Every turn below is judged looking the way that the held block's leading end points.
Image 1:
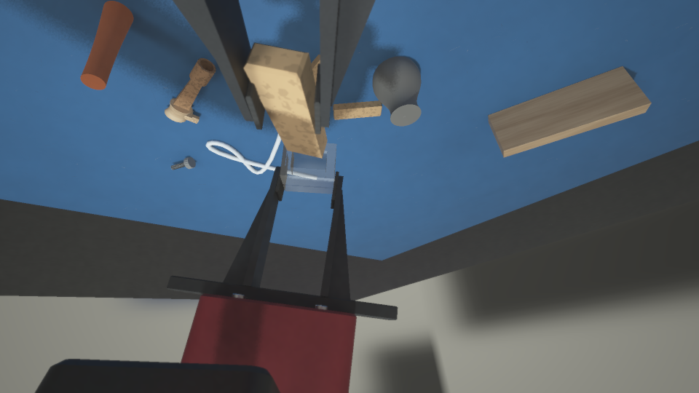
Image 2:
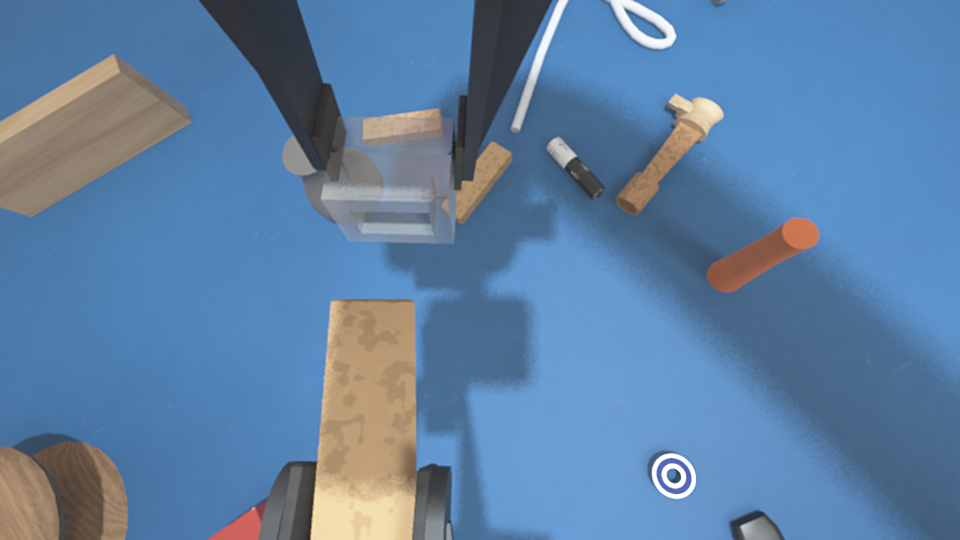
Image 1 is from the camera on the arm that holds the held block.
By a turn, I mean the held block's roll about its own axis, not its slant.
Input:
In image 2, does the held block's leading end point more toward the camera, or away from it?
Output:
Away
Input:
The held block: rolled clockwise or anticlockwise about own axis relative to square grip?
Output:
Clockwise
